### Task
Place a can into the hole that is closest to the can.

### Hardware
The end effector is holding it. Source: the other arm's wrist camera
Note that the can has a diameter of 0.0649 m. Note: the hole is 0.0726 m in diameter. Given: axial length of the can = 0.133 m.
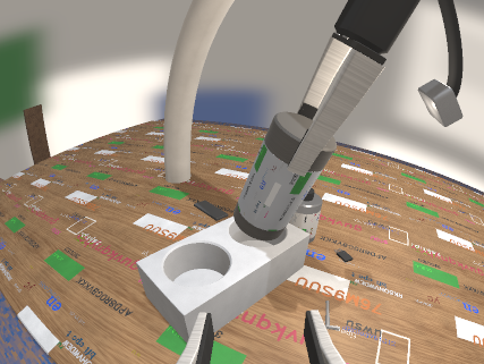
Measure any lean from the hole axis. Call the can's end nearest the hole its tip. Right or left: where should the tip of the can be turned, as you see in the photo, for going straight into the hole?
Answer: right
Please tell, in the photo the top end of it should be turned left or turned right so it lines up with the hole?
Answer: left
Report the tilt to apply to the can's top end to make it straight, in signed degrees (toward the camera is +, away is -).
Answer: -14°
